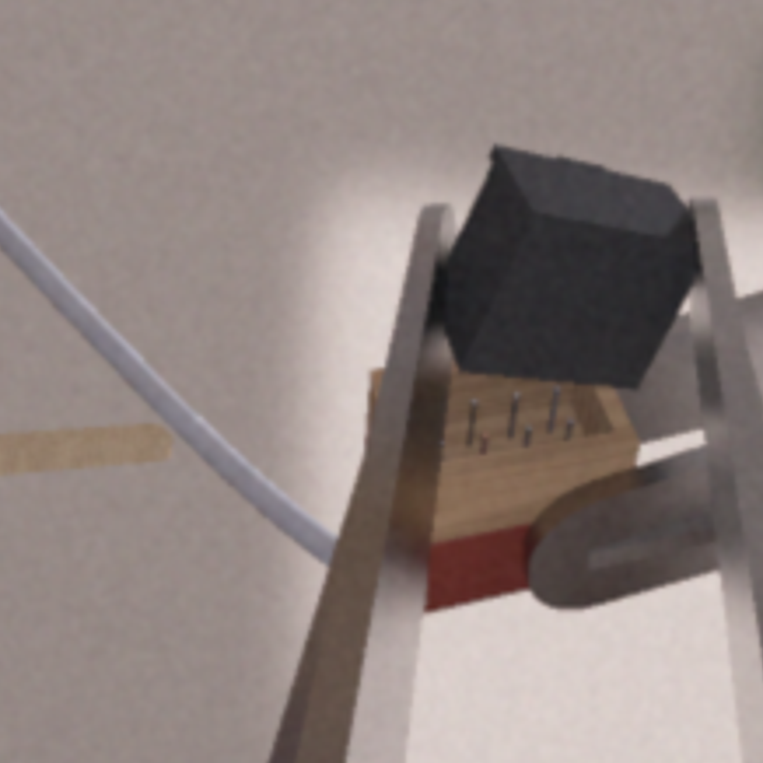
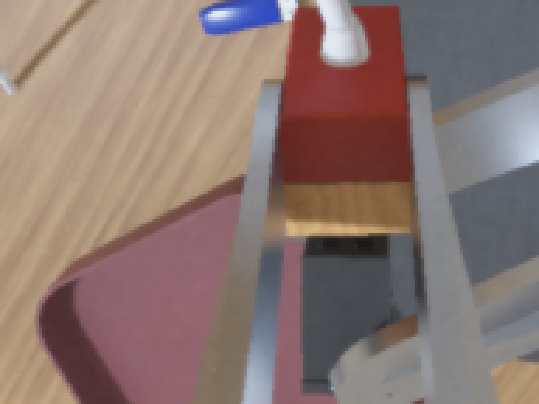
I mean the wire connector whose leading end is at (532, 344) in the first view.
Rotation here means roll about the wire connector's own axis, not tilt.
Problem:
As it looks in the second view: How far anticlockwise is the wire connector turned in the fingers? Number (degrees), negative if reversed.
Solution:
-25
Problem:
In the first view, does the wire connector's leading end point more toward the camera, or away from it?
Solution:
Away
